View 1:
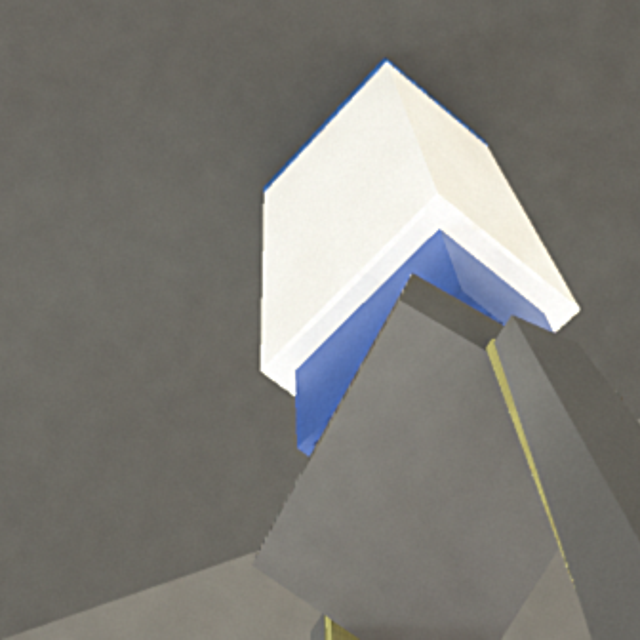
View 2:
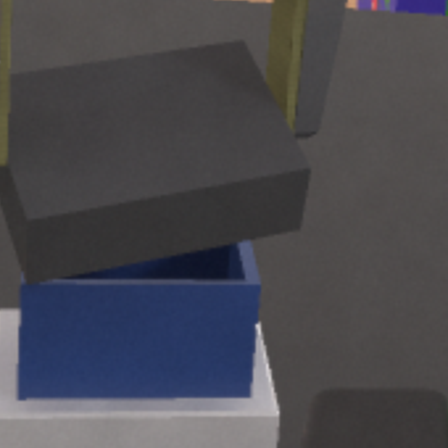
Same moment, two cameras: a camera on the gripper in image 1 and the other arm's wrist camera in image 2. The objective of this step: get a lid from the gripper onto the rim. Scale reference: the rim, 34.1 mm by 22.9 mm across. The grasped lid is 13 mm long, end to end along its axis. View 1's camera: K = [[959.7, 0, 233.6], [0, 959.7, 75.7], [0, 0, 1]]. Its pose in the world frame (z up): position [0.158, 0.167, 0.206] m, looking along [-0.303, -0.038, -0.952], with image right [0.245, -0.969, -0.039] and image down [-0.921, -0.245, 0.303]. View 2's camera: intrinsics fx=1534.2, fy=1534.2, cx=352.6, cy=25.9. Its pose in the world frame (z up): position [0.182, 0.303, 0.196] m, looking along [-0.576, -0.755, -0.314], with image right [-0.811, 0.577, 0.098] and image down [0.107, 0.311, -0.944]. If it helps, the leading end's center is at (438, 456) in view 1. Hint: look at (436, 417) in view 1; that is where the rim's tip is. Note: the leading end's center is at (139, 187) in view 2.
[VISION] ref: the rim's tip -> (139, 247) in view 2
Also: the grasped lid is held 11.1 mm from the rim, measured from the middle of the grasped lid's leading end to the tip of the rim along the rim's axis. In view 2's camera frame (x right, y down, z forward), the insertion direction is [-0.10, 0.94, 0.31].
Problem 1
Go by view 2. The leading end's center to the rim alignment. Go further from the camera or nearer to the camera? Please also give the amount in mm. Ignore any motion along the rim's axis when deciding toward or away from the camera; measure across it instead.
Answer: 2.9 mm further

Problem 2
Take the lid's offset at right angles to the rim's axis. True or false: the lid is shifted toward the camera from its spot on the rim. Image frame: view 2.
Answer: True

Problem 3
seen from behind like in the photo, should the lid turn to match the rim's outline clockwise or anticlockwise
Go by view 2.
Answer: clockwise

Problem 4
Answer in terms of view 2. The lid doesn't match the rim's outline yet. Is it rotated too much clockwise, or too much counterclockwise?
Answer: It's rotated too much counterclockwise.

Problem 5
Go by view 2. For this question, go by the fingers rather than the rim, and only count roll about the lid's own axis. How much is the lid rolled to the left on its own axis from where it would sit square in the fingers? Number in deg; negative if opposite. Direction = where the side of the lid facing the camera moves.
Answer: -1.0

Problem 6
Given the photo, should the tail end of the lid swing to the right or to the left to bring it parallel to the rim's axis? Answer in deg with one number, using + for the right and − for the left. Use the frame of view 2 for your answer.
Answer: -0.8

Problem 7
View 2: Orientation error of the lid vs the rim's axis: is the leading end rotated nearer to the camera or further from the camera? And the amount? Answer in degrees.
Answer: 20.1 degrees further

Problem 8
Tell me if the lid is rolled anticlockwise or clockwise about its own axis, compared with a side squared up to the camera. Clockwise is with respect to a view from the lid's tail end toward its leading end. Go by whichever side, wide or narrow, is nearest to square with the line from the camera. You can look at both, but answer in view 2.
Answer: anticlockwise
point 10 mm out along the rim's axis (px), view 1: (449, 466)
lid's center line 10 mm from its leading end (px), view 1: (431, 493)
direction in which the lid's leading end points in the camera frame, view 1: [0.29, -0.07, 0.95]
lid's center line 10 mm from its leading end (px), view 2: (142, 137)
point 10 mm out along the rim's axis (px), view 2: (143, 186)
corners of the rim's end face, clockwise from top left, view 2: (25, 211), (244, 215), (261, 284), (20, 283)
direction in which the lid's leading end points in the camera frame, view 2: [-0.14, 0.78, 0.62]
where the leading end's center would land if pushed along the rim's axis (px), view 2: (134, 256)
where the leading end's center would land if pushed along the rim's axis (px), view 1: (425, 402)

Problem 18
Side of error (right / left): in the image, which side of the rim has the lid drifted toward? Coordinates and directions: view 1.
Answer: Left

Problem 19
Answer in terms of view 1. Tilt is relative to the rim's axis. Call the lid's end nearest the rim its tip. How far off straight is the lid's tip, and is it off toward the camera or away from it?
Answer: 16.9°, away from the camera
